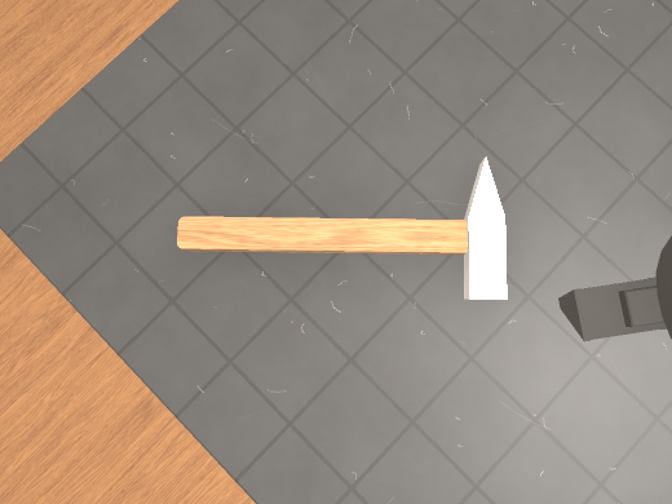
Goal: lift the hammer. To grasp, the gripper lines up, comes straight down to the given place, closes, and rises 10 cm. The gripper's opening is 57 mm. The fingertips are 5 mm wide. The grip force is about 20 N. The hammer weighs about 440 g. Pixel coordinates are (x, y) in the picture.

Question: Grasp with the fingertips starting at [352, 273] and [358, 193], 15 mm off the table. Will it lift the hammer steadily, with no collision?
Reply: No
